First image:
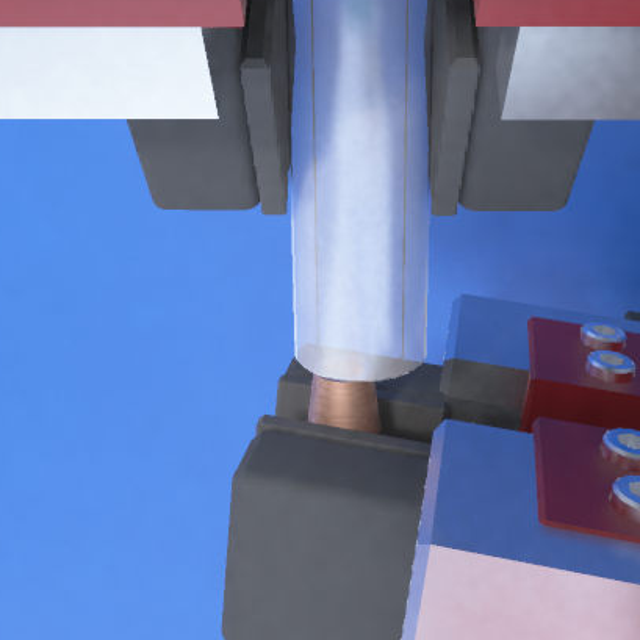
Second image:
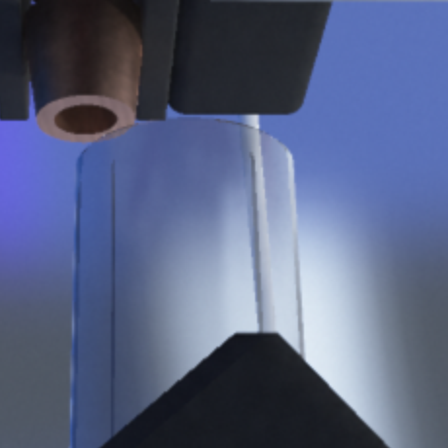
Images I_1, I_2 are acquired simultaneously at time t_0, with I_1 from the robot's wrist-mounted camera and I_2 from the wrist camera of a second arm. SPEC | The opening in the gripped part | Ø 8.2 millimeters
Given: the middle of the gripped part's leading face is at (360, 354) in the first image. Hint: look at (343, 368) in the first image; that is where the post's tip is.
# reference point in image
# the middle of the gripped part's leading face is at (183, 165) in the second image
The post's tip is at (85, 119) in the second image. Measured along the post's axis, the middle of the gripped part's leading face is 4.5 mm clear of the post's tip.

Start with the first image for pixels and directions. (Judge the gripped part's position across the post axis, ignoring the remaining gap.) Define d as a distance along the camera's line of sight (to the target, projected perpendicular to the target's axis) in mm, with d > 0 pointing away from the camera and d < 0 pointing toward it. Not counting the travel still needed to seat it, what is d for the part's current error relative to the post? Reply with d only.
-6
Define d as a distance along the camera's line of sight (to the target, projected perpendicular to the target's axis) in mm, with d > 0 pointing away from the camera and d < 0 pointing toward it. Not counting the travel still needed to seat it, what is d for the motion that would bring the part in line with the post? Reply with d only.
6
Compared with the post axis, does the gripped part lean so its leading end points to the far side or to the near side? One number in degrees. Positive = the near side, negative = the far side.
1.9
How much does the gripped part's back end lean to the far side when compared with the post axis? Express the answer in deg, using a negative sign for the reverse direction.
1.9
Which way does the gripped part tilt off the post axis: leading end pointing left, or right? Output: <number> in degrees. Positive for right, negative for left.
0.3
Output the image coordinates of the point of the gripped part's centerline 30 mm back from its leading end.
(359, 32)
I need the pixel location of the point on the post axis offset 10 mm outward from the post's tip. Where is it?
(343, 278)
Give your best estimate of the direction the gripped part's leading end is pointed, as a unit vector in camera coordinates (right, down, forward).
[0.01, 0.95, 0.32]
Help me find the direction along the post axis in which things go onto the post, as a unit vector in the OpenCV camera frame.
[0.00, 0.94, 0.35]
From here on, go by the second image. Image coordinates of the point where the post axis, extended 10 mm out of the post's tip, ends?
(88, 271)
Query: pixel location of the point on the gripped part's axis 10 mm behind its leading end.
(186, 330)
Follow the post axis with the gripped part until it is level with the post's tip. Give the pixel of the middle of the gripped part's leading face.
(179, 97)
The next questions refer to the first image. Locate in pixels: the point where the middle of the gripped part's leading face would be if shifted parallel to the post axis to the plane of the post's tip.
(360, 396)
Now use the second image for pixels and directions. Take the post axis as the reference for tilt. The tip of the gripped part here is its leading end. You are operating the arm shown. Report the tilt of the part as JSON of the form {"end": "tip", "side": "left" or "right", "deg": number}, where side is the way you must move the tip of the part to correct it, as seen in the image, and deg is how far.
{"end": "tip", "side": "left", "deg": 1.8}
